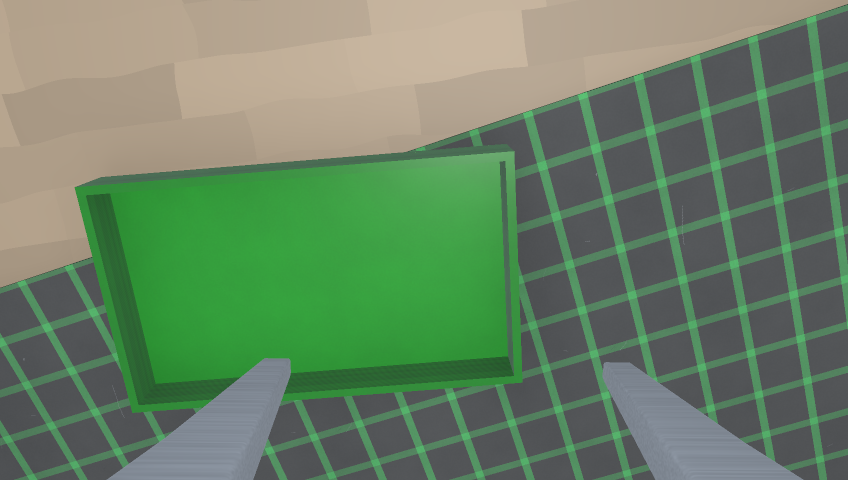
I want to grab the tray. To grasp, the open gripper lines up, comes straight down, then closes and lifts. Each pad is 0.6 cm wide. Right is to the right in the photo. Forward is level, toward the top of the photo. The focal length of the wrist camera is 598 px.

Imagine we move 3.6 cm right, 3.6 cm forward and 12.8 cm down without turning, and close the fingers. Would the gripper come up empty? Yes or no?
Yes

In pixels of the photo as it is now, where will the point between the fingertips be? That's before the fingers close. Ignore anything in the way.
(512, 159)

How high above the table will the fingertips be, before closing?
0.8 cm

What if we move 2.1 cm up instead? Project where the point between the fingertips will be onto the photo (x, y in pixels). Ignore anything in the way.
(452, 413)

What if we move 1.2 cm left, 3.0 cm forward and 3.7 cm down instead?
(405, 226)

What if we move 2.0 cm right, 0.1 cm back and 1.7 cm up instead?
(531, 404)
